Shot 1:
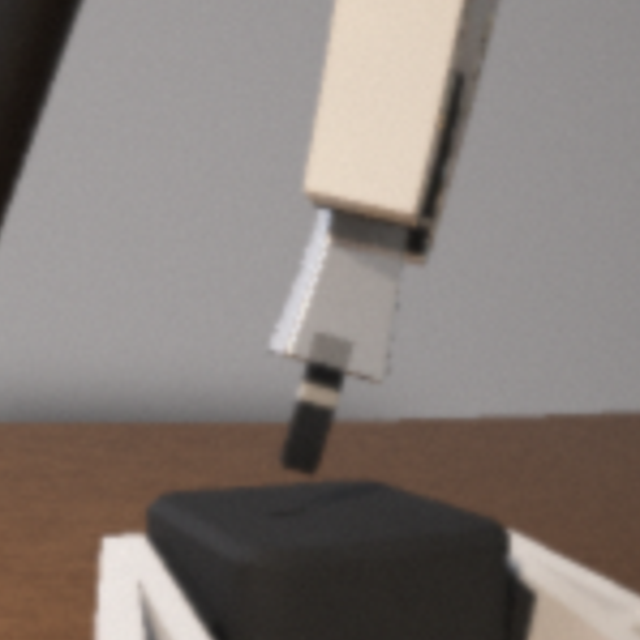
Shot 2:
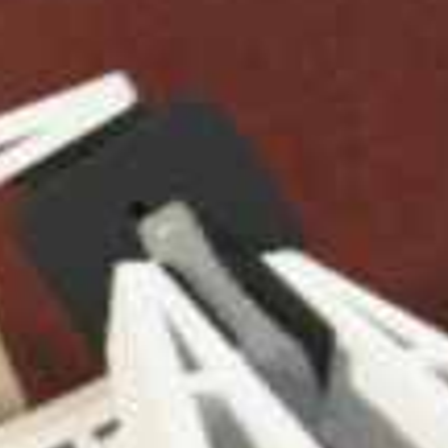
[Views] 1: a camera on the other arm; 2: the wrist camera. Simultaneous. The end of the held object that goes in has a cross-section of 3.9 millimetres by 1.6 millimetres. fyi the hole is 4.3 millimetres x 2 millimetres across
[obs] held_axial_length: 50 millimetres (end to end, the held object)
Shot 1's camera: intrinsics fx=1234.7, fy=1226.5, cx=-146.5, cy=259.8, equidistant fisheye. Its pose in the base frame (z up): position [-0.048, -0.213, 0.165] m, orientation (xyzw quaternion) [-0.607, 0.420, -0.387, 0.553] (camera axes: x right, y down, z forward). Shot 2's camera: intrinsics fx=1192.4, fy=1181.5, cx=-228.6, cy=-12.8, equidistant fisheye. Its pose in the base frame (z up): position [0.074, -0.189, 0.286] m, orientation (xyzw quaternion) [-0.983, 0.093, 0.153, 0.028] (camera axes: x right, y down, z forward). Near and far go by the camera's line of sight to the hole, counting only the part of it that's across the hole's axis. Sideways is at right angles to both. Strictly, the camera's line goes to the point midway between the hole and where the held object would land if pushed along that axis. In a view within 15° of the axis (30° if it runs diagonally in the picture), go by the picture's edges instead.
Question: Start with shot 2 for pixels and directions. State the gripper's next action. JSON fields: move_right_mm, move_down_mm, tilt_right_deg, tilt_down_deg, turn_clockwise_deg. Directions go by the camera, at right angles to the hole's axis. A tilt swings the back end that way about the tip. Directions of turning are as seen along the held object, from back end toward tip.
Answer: {"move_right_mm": -1.4, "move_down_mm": -0.2, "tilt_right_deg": -9, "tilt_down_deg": -14, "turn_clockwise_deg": -7}

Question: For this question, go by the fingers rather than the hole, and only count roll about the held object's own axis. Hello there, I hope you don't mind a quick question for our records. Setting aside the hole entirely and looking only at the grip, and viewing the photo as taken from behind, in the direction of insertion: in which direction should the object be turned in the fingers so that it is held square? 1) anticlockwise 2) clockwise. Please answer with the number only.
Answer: 2

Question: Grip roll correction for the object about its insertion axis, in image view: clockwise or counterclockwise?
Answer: clockwise
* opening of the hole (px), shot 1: (291, 513)
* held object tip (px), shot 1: (296, 471)
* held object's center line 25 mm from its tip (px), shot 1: (363, 227)
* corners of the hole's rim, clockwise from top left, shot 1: (267, 513), (306, 509), (315, 513), (275, 516)
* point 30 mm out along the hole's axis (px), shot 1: (291, 205)
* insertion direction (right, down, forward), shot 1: [0.01, 1.00, -0.01]
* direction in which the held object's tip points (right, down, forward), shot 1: [-0.28, 0.96, -0.03]
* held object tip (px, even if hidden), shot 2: (156, 220)
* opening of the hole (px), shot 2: (142, 216)
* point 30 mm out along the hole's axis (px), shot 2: (164, 243)
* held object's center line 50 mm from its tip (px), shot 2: (287, 405)
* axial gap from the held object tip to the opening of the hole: 3.9 mm
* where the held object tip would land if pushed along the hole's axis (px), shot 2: (153, 217)
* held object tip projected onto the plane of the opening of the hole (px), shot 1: (295, 510)

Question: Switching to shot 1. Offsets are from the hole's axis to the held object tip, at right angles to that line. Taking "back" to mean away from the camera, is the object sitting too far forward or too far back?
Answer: too far back

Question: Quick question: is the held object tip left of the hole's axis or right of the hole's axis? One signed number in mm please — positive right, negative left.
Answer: 0.4
